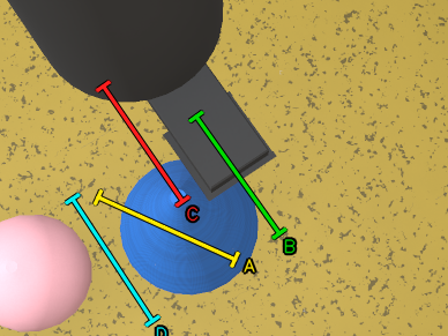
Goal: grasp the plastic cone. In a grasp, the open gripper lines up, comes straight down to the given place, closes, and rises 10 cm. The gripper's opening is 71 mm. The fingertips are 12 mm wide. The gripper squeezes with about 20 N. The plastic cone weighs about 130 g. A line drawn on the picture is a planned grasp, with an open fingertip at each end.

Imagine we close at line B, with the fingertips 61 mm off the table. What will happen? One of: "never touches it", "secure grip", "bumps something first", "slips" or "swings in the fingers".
never touches it
